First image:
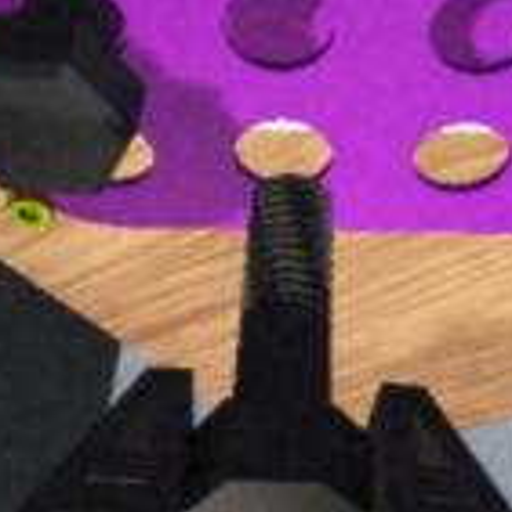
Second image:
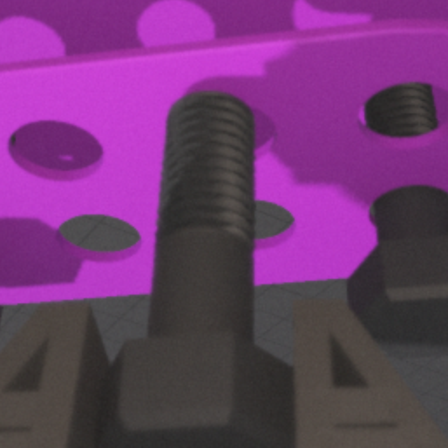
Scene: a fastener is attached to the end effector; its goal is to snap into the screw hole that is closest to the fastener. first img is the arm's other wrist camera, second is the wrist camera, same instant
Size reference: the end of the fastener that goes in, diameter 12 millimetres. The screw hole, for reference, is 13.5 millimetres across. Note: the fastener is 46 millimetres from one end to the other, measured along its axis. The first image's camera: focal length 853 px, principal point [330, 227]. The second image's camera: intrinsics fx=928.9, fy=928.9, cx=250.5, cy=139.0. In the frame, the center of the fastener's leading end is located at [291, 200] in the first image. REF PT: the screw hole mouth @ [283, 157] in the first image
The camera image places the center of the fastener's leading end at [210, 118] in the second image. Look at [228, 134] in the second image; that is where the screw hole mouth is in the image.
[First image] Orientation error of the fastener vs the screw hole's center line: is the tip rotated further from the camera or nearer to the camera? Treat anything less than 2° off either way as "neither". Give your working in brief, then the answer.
Tip at [291, 200]
30 mm back along its center line: [282, 385]
If it were straight, that would be at [282, 385]
The difference has a component of 0.0 px nearer to the camera
At about 4.27 px/mm, that's 0.0 / 4.27 = 0.0 mm
Its back end leans asin(0.0 / 30) = 0° that way
So: neither
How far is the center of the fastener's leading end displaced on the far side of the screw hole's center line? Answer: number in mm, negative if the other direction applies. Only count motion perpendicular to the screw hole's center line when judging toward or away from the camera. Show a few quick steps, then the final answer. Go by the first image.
The first image: tip at [291, 200], screw hole at [283, 157]
The second image: tip at [210, 118], screw hole at [228, 134]
Let g be the gap along the axis, d the offset away from the first image's camera, and s the offset to the right in the first image
s ≈ 1.5 mm
In the first image it looks 5.9 mm out along the axis: 0.7 g + 0.71 d - 0.01 s = 5.9
In the second image it looks -2.0 mm out along the axis: 0.76 g - 0.65 d + 0.09 s = -2.0
Solving: g = 2.3 mm, d = 6.0 mm
So: 6.0
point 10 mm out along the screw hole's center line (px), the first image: [280, 211]
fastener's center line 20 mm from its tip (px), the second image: [204, 245]
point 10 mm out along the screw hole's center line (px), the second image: [226, 192]
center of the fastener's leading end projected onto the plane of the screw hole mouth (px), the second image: [211, 105]
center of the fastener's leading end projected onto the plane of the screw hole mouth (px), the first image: [292, 188]
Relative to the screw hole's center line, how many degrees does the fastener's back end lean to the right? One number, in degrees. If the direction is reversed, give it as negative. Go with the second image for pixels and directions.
0
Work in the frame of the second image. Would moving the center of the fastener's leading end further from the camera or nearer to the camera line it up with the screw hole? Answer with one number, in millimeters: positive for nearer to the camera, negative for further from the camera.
-5.8
